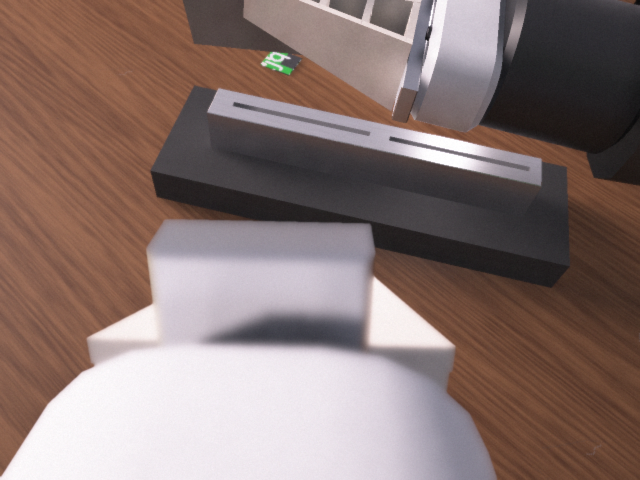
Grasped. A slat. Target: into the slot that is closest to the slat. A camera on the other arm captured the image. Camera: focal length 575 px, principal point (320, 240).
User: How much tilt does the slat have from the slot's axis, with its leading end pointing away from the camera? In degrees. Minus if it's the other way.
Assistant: -1

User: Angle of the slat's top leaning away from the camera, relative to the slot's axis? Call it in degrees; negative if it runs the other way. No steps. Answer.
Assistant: +1

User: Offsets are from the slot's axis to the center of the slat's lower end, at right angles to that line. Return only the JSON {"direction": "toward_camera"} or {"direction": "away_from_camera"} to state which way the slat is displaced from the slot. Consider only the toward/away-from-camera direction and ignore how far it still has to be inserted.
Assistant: {"direction": "away_from_camera"}

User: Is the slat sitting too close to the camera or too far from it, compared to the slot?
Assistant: Too far

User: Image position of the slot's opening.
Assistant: (301, 118)

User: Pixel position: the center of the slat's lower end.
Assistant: (269, 49)

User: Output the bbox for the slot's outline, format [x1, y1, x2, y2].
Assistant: [232, 101, 370, 136]

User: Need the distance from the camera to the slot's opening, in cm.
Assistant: 28.9 cm

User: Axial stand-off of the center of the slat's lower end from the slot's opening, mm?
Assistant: 37.8 mm

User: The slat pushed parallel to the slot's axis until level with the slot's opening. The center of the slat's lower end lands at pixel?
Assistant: (268, 113)
